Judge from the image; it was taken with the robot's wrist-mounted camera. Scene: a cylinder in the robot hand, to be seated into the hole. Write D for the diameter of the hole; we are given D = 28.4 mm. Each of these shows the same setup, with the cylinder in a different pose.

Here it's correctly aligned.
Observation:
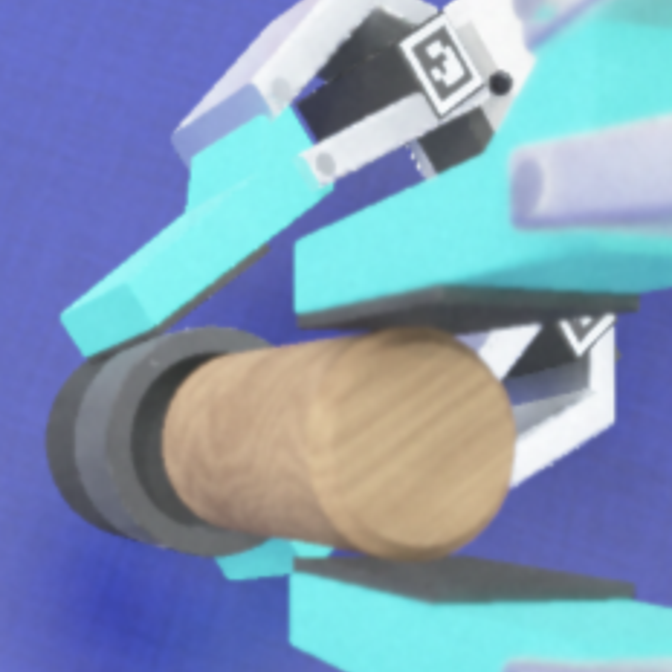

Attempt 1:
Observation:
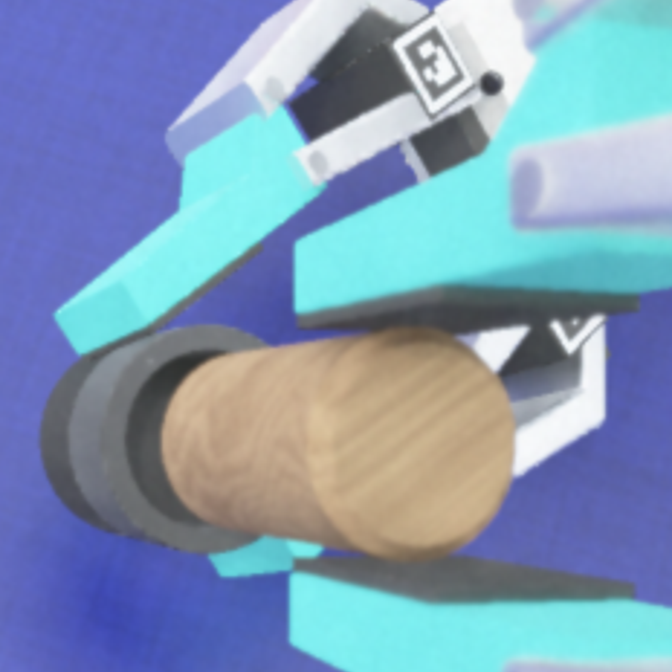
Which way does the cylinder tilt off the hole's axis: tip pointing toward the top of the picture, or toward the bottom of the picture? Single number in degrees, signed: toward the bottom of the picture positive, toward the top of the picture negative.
0.0
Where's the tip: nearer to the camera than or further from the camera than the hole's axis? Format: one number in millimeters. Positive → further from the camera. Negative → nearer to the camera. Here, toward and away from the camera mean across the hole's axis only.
0.3
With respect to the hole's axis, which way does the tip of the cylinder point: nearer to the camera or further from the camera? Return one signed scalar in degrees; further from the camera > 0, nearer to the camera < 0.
0.2
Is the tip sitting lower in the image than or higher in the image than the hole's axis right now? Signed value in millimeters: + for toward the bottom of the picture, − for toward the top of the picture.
0.4
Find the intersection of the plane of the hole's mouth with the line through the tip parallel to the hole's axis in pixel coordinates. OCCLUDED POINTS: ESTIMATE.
x=212, y=441
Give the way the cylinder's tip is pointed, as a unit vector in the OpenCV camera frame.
[-0.26, -0.01, 0.97]

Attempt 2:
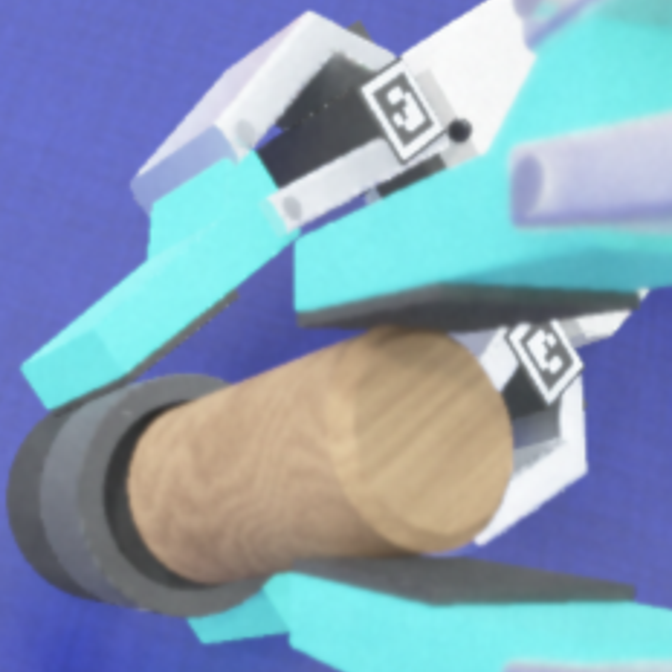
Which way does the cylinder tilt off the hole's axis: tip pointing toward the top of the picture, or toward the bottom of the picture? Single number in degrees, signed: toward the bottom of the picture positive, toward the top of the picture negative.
6.9
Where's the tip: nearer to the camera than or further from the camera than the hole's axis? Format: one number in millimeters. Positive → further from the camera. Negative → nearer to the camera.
0.6
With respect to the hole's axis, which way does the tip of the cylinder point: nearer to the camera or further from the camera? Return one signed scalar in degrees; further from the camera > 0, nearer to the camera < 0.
-6.7
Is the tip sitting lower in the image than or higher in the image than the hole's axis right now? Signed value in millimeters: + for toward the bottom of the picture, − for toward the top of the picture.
0.0
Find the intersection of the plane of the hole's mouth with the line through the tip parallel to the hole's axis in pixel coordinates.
x=196, y=494
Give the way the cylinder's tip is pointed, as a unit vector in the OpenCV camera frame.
[-0.41, 0.17, 0.90]

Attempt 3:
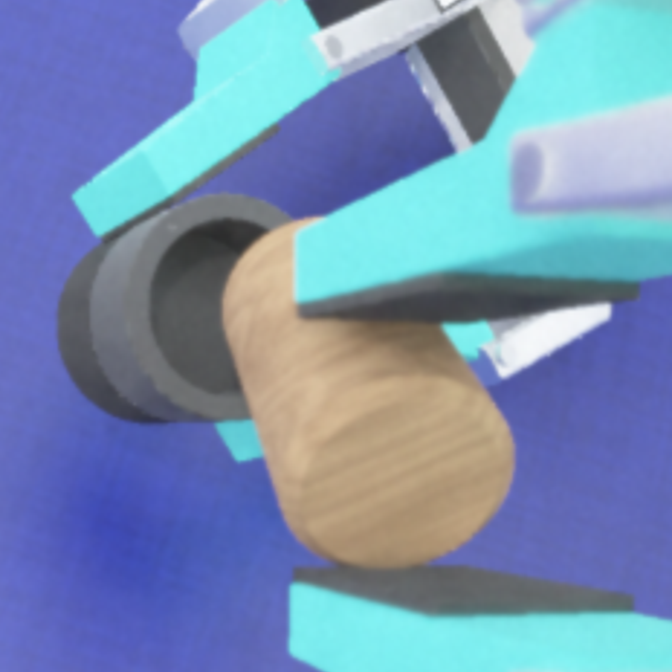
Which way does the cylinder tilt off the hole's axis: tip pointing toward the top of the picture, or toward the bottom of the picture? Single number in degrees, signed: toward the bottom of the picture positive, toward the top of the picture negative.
-27.0
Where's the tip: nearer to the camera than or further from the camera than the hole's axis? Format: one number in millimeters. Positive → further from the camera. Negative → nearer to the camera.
3.7
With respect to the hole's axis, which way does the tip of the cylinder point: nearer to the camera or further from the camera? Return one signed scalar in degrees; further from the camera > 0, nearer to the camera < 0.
22.0
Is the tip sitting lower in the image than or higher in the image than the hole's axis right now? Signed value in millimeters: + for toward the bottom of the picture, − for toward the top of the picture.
1.3
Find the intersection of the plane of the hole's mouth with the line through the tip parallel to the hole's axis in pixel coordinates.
x=254, y=310
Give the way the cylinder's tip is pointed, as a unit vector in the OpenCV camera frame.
[-0.02, -0.53, 0.85]

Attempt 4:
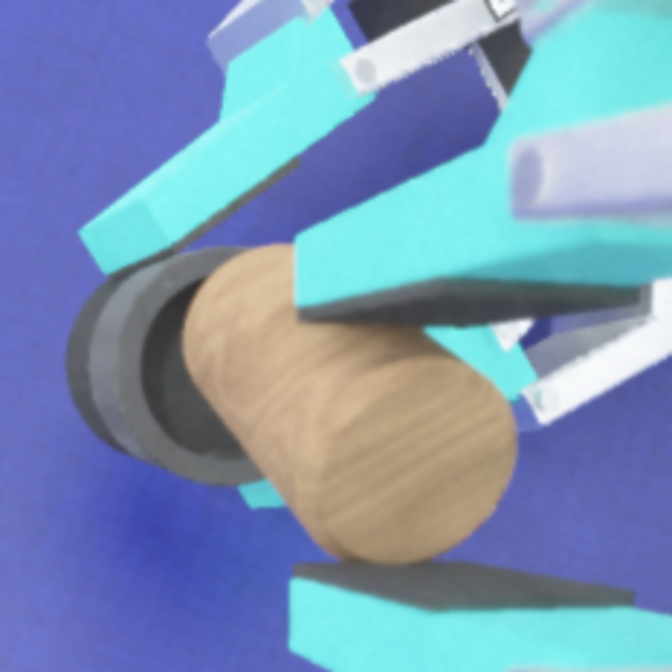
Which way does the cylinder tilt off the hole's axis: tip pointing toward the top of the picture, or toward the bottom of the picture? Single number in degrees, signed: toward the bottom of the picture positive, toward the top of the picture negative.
-19.3
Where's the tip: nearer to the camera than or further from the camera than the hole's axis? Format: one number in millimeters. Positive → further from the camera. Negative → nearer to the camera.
3.5
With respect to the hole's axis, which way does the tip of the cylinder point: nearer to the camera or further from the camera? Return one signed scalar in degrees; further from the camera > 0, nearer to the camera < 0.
-0.8
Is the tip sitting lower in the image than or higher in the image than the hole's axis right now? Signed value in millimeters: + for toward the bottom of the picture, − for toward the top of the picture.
-5.9
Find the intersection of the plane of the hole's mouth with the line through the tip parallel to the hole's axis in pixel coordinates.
x=255, y=328
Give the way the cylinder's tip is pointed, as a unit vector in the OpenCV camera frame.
[-0.17, -0.42, 0.89]

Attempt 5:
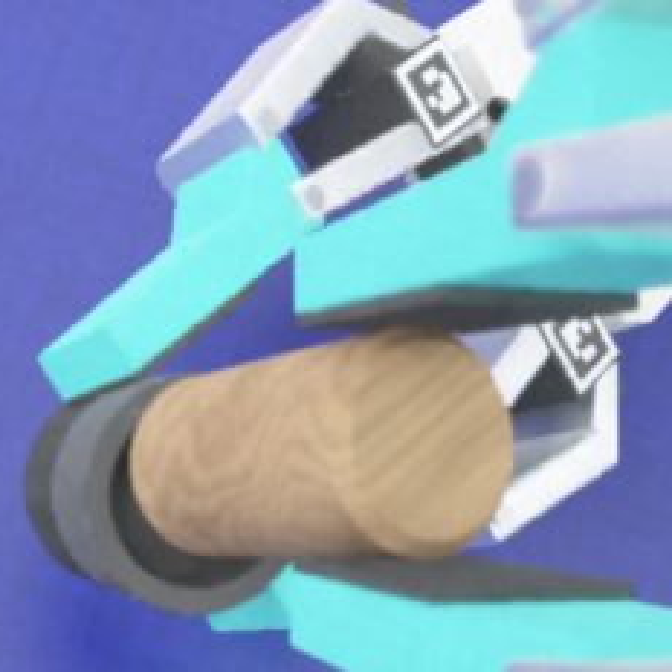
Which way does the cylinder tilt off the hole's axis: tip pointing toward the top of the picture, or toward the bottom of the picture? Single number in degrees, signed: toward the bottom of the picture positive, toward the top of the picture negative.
5.6
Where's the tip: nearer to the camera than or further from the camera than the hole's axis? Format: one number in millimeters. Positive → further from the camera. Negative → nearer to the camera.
-0.5
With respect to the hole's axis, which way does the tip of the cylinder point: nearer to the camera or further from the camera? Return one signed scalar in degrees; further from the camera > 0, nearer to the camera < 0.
-8.3
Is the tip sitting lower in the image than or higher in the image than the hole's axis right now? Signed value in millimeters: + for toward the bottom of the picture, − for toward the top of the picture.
-4.1
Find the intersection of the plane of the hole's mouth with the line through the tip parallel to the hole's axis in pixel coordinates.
x=199, y=466
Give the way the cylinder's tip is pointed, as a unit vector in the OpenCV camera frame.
[-0.40, 0.07, 0.91]

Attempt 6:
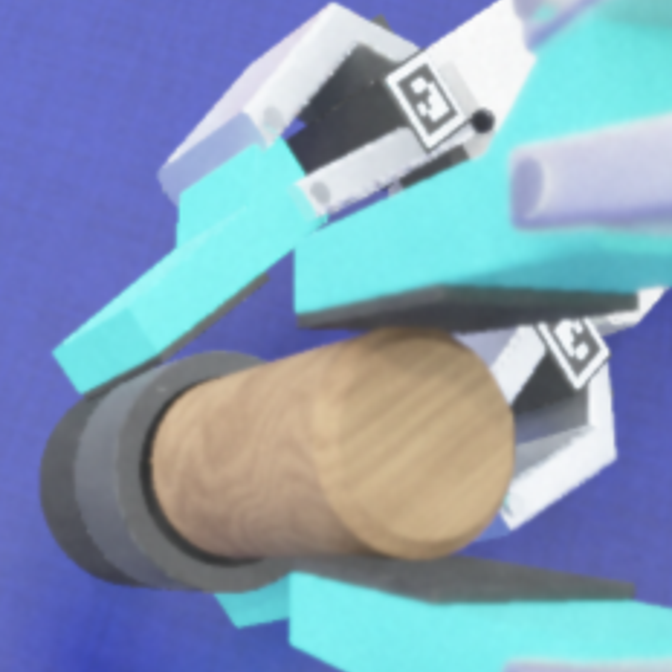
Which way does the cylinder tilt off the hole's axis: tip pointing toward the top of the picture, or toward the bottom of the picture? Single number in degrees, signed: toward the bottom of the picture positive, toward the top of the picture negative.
0.0
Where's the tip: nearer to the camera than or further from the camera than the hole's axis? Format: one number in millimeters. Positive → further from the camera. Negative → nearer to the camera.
0.2
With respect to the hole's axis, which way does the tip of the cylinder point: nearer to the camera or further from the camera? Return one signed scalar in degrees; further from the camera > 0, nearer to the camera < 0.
0.0
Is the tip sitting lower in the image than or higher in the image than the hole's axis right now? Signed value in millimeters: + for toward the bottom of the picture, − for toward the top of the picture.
-0.5
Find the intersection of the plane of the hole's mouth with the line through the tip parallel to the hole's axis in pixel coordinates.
x=229, y=468
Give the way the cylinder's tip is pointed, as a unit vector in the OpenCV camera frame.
[-0.30, 0.08, 0.95]

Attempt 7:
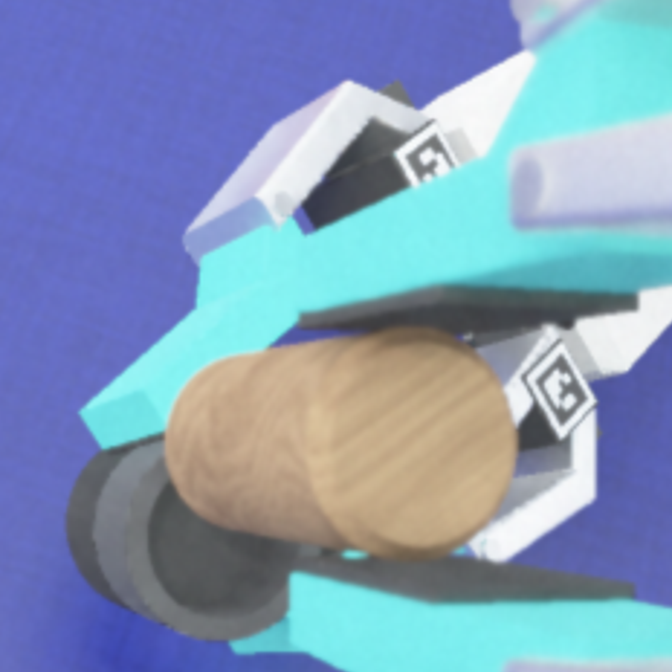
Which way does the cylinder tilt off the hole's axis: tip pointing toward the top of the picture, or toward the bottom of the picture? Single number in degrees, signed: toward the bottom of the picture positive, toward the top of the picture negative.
-0.1
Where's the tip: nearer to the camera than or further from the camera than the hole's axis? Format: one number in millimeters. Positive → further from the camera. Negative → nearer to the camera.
-9.7
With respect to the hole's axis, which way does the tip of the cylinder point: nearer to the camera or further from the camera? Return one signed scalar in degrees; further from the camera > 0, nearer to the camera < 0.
0.4
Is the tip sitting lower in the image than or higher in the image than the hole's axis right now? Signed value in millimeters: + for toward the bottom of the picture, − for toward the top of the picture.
-15.2
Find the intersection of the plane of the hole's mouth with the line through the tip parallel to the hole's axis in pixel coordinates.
x=182, y=441
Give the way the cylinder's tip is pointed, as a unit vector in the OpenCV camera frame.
[-0.25, -0.01, 0.97]
